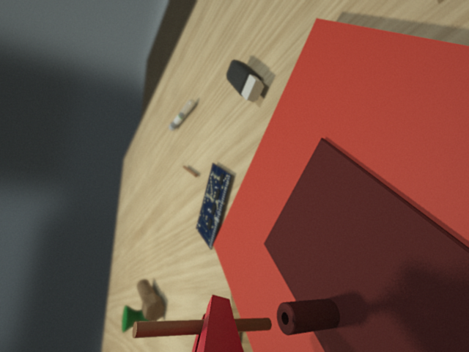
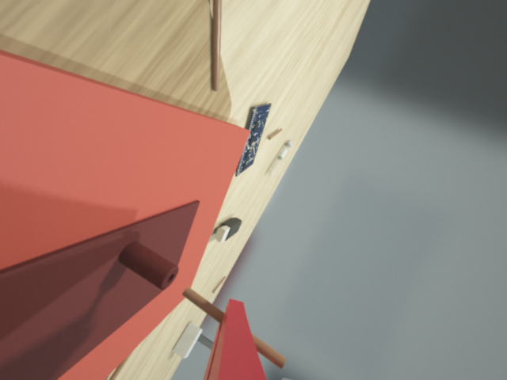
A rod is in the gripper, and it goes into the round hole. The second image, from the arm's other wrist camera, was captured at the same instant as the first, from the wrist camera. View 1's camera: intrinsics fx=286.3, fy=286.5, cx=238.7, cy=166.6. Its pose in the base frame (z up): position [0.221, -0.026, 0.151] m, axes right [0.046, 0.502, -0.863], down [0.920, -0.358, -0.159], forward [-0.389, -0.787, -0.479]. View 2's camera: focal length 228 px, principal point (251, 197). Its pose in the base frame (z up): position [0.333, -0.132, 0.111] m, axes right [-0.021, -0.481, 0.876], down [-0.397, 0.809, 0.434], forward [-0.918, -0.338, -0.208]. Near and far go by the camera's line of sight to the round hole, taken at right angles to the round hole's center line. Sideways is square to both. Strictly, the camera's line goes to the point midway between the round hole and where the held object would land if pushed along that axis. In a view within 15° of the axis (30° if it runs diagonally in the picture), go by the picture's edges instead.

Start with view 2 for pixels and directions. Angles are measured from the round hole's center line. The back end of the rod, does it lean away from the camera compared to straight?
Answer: Yes
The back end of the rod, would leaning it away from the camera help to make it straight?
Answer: No
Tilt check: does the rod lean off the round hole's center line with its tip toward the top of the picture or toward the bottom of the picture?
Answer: up
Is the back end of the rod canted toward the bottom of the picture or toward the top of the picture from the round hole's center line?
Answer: down
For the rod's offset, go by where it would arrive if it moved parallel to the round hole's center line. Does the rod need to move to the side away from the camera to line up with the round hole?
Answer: Yes
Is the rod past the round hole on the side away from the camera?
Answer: No
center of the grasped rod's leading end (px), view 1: (268, 324)
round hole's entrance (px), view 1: (285, 318)
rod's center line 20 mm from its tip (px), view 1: (219, 326)
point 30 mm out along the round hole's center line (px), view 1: (211, 327)
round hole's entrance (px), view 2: (170, 278)
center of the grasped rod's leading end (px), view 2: (185, 290)
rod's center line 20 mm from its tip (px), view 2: (225, 320)
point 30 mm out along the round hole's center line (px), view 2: (231, 317)
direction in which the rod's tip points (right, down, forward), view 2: [-0.84, -0.52, 0.17]
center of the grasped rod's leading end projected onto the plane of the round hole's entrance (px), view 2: (168, 280)
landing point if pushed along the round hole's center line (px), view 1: (286, 321)
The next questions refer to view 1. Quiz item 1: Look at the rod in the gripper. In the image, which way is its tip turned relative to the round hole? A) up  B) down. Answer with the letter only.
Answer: B
